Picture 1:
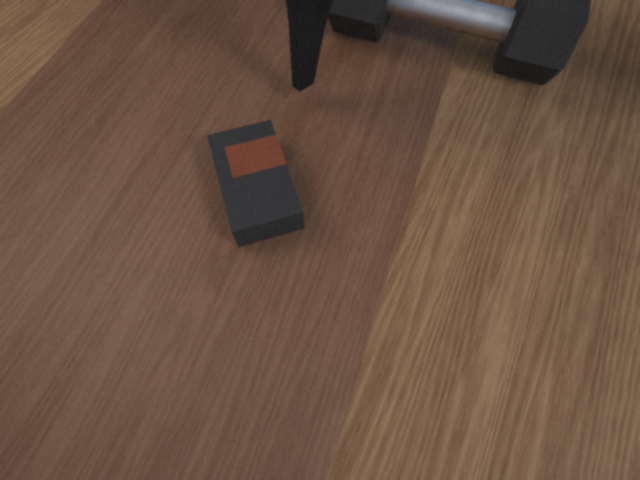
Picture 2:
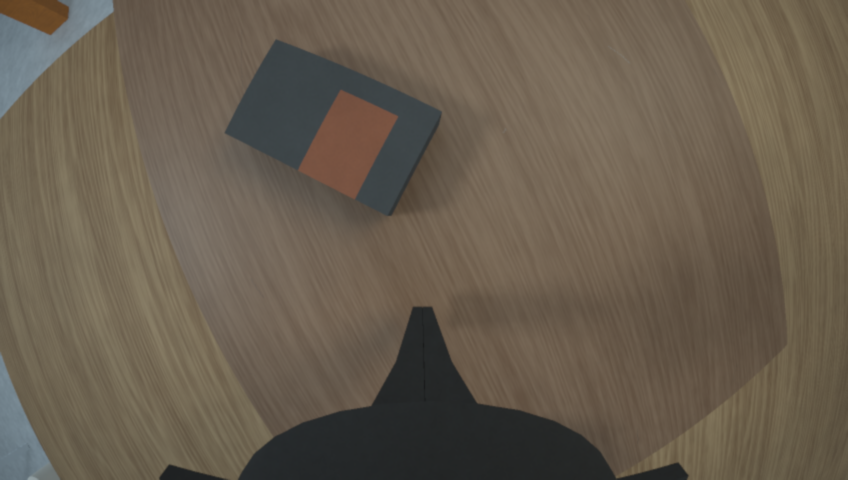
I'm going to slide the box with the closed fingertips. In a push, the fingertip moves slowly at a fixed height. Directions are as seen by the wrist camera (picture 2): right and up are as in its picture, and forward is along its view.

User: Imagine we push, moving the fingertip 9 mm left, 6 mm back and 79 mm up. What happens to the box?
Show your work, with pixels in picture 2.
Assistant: The push goes from (422, 322) to (401, 137).
In picture 2, it goes mostly up.
The center of mass is at (332, 125).
The push's line passes right of the center of mass.
Pushing up, right of the center of mass, turns it counterclockwise.
Answer: It slides, and turns counterclockwise by about 20° (seen from above).

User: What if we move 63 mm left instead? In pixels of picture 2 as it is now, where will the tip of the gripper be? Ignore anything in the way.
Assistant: (282, 318)
